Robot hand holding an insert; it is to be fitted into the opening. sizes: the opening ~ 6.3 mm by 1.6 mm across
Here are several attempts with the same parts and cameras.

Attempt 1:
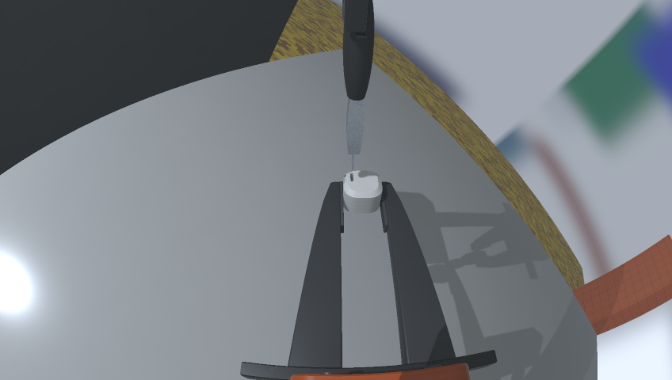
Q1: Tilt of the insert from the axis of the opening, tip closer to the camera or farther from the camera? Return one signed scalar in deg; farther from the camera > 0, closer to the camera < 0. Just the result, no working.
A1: 0

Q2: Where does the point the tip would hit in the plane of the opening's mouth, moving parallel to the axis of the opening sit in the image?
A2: (351, 177)

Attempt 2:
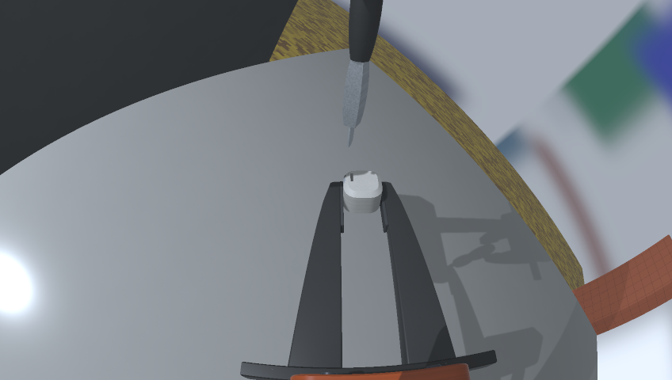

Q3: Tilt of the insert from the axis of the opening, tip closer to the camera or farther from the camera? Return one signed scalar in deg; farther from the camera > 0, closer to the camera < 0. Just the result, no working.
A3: -6

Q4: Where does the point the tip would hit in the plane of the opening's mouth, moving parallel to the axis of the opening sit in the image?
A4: (347, 179)

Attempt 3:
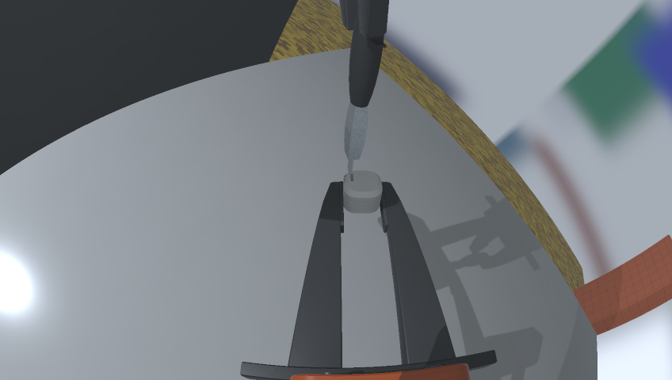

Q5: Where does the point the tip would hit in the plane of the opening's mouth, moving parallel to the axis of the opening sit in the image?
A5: (349, 178)

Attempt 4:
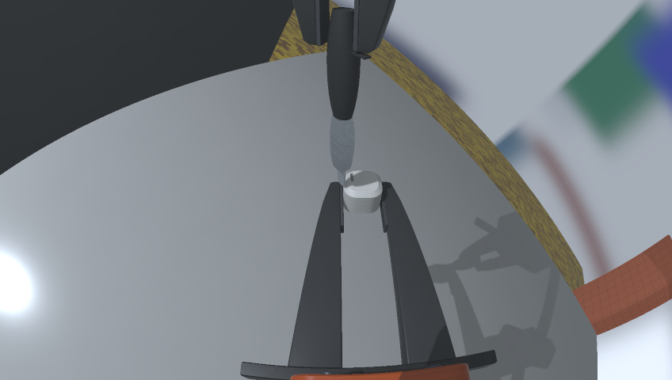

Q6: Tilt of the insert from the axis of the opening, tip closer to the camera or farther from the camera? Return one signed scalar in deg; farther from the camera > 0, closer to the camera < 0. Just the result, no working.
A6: 0

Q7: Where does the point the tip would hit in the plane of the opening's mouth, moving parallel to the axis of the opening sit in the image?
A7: (341, 184)

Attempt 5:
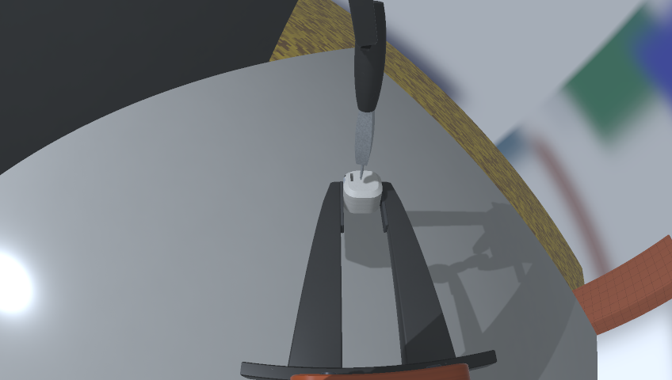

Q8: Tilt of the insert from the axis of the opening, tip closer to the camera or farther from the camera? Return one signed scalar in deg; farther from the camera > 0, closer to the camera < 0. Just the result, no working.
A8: -1

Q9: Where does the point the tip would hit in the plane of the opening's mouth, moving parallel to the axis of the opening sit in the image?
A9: (361, 181)

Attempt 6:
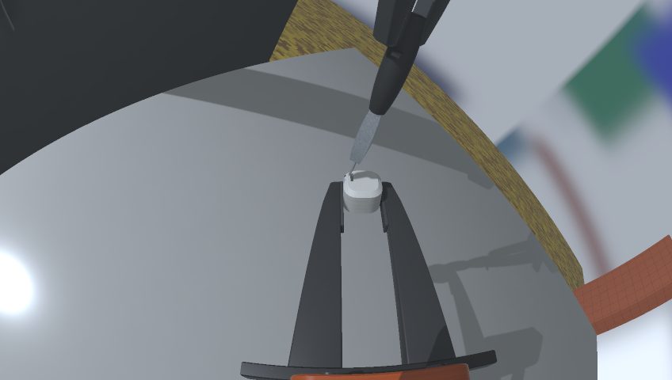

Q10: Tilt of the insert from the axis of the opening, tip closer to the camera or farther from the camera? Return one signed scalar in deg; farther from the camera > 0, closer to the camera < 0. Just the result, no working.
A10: 1

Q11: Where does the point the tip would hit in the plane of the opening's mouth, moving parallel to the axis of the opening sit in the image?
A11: (349, 177)

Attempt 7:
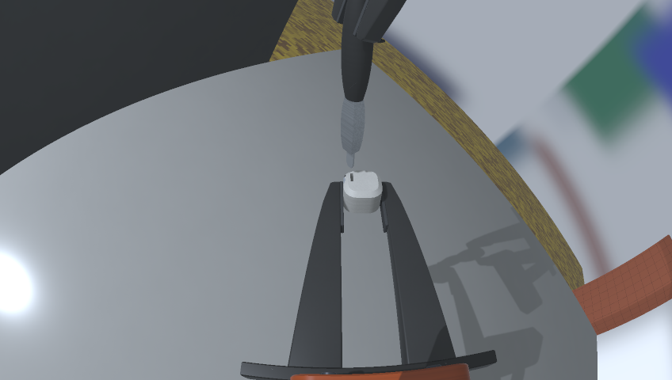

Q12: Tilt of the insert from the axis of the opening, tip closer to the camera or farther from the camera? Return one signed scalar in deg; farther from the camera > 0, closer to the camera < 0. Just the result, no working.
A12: 0

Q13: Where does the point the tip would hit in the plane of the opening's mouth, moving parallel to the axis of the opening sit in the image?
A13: (349, 171)

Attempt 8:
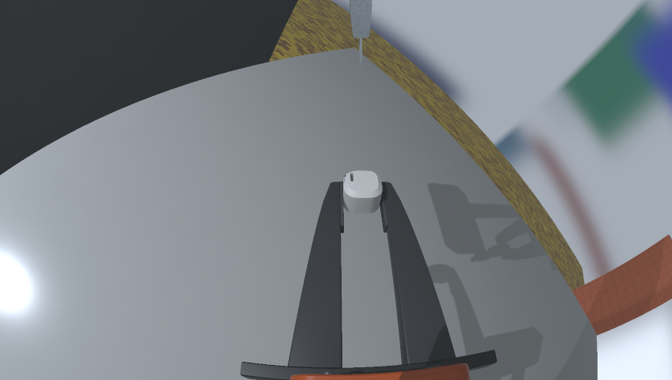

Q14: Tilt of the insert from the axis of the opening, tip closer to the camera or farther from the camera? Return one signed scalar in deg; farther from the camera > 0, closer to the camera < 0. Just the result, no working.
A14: 1

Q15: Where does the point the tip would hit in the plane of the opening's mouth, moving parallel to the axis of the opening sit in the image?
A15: (353, 178)
